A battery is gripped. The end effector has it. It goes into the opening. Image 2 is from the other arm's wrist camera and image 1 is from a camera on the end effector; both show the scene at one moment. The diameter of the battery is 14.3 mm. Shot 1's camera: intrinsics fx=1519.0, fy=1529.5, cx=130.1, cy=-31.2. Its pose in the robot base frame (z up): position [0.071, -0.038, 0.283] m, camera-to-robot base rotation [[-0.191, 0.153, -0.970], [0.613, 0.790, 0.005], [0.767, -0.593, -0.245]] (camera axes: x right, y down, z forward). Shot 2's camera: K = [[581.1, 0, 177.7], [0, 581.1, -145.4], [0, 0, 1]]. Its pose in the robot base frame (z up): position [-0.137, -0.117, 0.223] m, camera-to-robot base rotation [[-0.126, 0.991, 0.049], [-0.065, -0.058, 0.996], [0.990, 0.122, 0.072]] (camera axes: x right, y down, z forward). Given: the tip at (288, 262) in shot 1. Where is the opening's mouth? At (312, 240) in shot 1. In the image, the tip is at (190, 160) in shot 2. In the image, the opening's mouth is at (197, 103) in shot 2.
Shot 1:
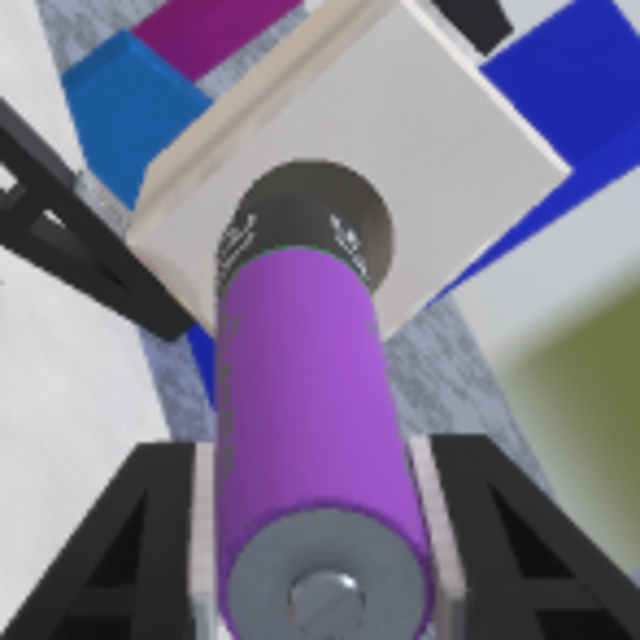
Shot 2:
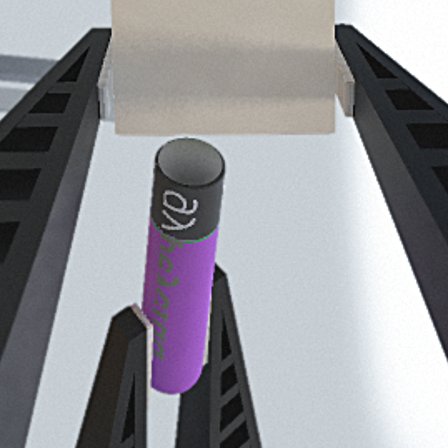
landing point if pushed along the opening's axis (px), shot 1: (285, 237)
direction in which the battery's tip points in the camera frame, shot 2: [0.08, -0.97, -0.21]
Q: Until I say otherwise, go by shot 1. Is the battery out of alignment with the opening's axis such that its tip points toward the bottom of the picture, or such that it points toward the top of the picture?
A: up
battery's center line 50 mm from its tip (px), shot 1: (326, 596)
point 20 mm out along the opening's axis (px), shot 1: (322, 292)
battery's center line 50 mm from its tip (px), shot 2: (169, 359)
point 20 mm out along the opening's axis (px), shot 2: (200, 199)
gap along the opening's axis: 10.6 mm
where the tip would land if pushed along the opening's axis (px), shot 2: (188, 109)
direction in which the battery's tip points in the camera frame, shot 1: [0.05, -0.25, 0.97]
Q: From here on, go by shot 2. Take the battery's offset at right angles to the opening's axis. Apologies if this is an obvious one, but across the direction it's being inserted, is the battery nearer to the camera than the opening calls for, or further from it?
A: nearer
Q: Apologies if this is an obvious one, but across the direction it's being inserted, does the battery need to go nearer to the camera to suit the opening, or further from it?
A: further
